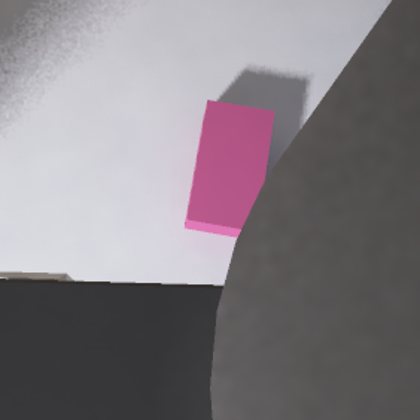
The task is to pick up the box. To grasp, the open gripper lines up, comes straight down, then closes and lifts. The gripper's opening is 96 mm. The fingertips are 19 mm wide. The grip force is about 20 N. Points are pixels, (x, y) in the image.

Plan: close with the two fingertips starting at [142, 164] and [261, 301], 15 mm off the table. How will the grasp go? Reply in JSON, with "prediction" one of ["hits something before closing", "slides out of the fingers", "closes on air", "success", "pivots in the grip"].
{"prediction": "slides out of the fingers"}
